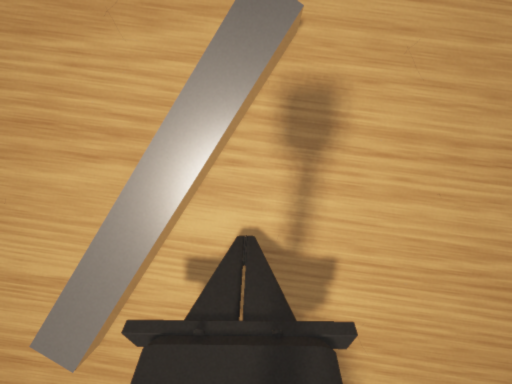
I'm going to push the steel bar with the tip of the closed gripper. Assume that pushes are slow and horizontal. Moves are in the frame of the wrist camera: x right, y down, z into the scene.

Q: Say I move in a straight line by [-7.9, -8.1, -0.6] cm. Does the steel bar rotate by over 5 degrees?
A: Yes.

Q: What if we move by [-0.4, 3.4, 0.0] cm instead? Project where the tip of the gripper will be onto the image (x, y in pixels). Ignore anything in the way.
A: [240, 287]

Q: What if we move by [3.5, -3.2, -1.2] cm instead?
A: [302, 190]

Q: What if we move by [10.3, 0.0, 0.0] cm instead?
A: [399, 237]
